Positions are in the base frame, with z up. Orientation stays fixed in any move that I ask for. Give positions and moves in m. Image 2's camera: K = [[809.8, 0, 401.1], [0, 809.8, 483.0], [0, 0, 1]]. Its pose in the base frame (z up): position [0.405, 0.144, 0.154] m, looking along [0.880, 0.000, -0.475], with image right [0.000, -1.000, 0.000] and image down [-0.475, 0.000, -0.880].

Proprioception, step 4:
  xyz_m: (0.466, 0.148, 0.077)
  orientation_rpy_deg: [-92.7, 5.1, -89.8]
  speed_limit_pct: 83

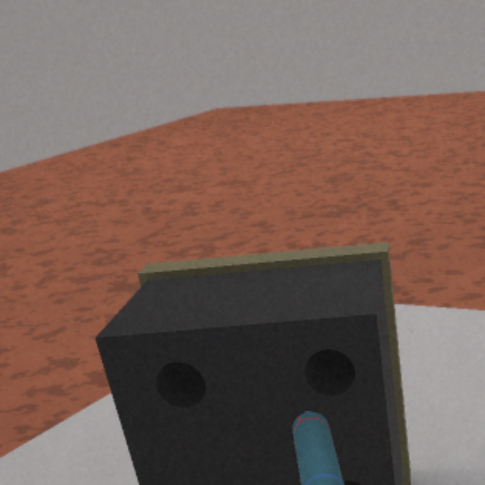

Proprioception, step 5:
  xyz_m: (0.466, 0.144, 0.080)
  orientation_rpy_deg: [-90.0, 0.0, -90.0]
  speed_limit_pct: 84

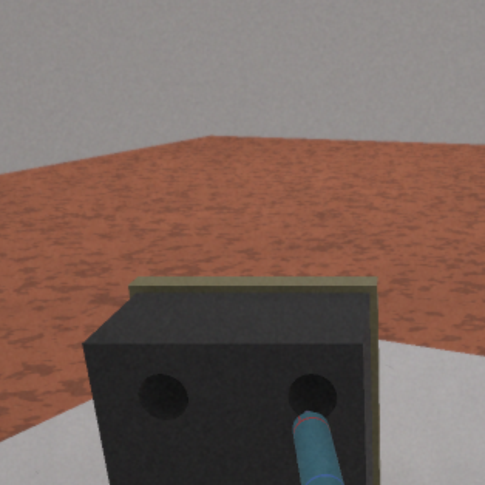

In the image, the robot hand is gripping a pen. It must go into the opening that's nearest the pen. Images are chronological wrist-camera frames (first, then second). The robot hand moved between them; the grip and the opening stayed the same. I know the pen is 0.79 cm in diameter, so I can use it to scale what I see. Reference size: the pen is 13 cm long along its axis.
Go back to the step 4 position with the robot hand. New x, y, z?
(0.466, 0.148, 0.077)
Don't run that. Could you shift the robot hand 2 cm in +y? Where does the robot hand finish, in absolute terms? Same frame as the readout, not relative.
(0.466, 0.164, 0.080)
